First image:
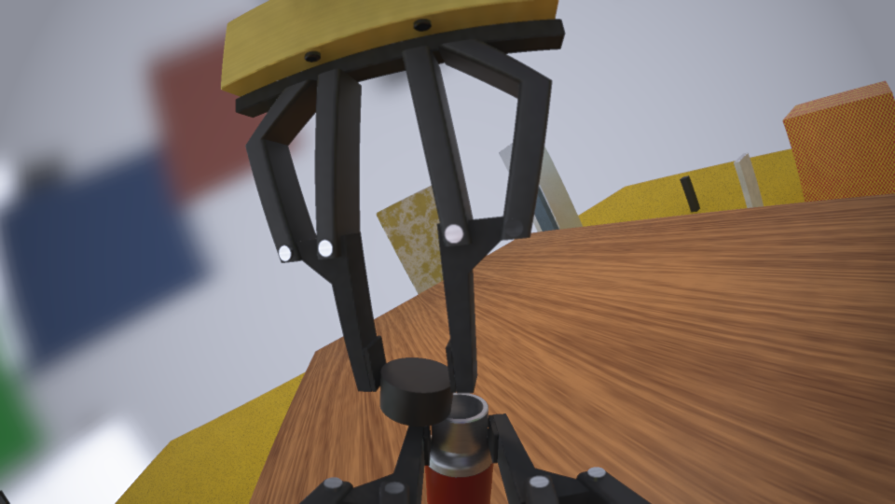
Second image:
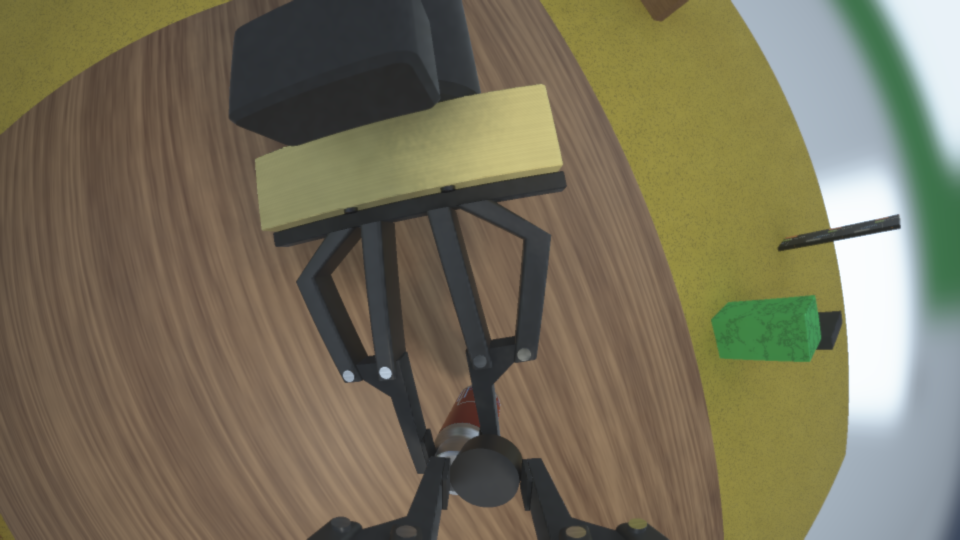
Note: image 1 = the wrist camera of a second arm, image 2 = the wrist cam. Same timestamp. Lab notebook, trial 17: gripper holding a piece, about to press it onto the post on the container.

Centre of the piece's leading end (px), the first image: x=415, y=406
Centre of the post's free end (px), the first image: x=459, y=406
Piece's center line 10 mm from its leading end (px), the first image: x=417, y=380
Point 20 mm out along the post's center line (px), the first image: x=459, y=354
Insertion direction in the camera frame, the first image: [0.01, 0.99, 0.12]
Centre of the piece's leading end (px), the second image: x=490, y=462
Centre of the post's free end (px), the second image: x=455, y=474
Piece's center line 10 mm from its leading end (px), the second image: x=485, y=475
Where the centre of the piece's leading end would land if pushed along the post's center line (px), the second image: x=491, y=458
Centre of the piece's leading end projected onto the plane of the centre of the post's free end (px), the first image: x=415, y=415
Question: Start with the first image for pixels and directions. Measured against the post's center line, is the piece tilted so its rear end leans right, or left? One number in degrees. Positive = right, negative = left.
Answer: 7
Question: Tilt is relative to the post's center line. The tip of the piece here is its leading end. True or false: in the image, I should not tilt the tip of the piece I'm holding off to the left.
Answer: True
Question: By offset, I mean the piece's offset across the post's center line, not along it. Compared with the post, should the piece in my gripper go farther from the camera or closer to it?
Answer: It should go farther from the camera.
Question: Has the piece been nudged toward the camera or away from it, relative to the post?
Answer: Toward it
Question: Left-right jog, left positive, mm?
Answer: -14.8 mm
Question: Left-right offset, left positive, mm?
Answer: 14.8 mm
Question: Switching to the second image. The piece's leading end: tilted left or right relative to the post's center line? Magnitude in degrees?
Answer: 7° right
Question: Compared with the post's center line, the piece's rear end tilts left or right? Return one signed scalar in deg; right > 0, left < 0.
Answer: -7
